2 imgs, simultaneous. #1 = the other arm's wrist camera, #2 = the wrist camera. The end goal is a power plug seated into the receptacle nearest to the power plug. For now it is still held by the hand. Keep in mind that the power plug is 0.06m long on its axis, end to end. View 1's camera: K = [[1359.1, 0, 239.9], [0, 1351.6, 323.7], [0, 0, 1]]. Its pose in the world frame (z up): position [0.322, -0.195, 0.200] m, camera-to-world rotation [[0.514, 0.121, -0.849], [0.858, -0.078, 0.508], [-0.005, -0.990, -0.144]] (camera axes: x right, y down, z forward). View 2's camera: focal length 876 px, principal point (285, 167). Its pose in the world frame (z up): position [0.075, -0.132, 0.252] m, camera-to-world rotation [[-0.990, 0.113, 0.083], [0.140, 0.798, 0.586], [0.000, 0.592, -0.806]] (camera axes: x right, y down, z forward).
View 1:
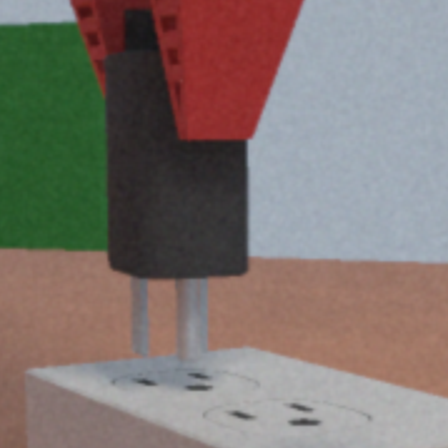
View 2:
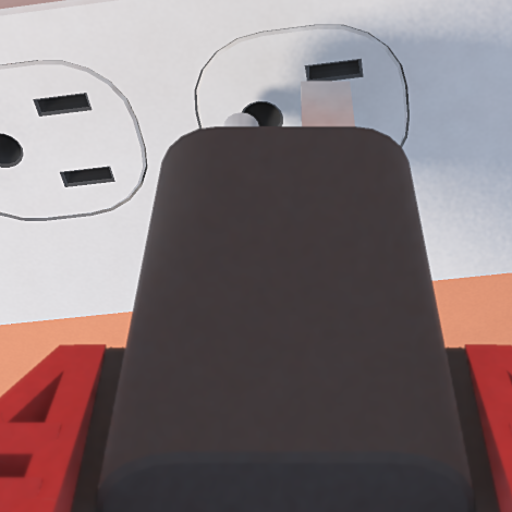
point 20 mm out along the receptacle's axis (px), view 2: (305, 203)
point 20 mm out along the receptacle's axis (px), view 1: (183, 286)
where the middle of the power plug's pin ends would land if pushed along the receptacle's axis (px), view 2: (285, 101)
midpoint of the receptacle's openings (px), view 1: (184, 383)
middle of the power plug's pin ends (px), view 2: (285, 125)
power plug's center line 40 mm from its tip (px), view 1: (176, 156)
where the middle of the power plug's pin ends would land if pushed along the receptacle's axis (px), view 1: (178, 386)

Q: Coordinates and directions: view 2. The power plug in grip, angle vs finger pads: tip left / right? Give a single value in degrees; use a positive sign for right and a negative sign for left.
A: 0.0
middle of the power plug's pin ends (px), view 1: (178, 356)

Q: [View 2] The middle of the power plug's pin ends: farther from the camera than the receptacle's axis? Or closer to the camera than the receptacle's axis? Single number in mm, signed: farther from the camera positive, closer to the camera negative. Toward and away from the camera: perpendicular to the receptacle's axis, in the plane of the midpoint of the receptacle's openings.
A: -2.3

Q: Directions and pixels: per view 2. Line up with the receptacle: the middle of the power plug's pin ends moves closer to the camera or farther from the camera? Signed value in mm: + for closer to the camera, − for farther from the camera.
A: -2.3

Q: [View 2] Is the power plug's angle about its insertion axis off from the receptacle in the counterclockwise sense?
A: No.
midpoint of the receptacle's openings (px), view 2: (302, 114)
